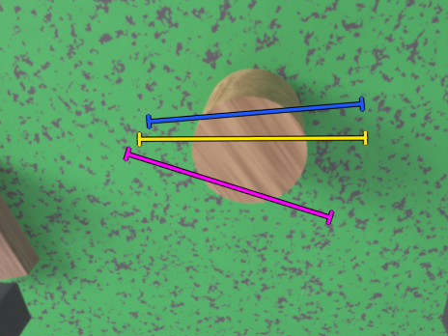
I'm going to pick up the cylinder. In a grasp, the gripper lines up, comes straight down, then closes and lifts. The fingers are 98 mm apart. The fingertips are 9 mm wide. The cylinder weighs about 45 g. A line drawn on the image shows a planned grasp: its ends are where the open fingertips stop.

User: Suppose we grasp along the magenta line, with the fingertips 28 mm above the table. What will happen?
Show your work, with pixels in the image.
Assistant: Open fingertips: (127, 153) and (330, 217)
Way in: clear.
The fingers overlap it by 16 mm from their tips.
They only catch its edge, so the first finger pushes it aside.
Answer: A finger catches its edge, and pushes it aside.
